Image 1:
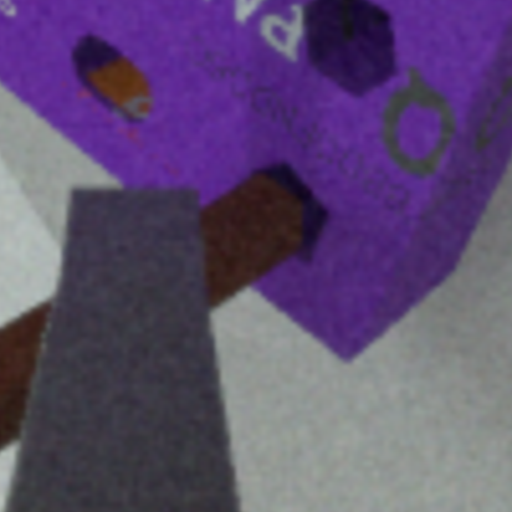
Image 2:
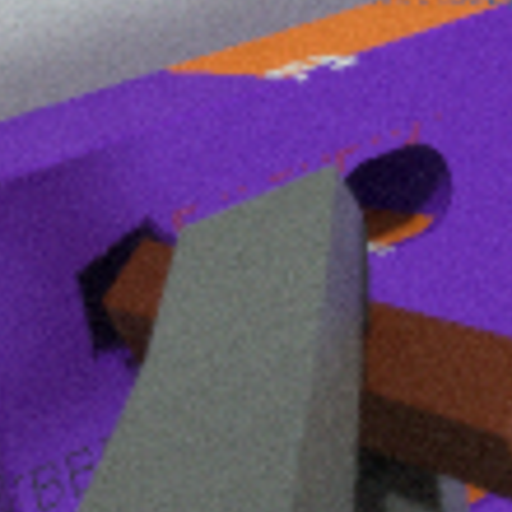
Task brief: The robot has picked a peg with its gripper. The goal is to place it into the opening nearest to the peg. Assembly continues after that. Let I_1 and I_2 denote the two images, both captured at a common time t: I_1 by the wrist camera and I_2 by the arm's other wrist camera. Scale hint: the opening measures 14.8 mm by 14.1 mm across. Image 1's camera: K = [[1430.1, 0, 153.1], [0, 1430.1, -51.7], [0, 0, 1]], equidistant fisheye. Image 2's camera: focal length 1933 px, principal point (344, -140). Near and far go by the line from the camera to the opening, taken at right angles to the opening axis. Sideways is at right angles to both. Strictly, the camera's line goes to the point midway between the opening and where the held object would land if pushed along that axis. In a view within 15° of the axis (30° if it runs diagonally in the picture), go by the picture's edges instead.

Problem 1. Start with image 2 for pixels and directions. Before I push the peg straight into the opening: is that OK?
No. Turn the peg 19° clockwise, as seen from its rear end. Then push it straight in.
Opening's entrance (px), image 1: (282, 211)
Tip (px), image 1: (271, 213)
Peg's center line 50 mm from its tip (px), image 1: (19, 373)
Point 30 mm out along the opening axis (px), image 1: (142, 306)
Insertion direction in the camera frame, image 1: [0.66, -0.29, 0.70]
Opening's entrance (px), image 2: (142, 298)
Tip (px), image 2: (156, 298)
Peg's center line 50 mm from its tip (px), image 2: (458, 393)
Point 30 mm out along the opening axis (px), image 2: (301, 338)
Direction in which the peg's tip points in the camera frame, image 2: [-0.58, 0.03, 0.81]
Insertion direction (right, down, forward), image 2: [-0.58, 0.06, 0.82]
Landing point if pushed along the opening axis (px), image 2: (147, 296)
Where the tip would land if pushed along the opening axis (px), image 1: (279, 208)
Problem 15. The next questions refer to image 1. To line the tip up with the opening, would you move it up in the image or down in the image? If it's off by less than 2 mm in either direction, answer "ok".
ok
